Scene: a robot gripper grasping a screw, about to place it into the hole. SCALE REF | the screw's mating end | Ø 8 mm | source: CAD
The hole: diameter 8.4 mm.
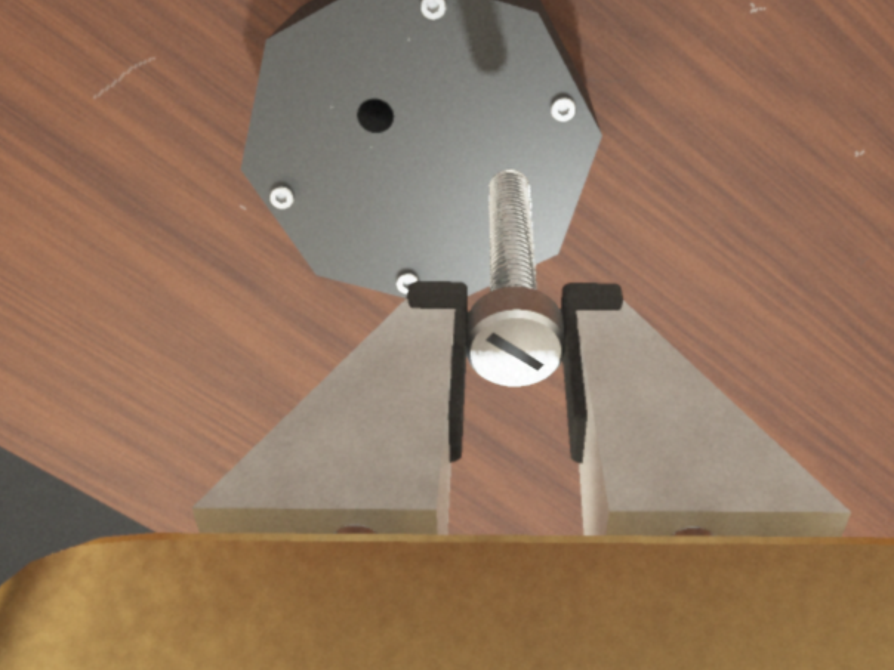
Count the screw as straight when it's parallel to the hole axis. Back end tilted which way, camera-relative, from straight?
Away from the camera.
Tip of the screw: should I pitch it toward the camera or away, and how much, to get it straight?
Away, 7°
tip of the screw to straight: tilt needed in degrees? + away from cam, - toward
+7°
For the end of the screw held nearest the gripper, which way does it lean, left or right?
right
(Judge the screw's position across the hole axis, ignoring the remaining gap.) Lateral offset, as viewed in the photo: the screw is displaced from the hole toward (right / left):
Right
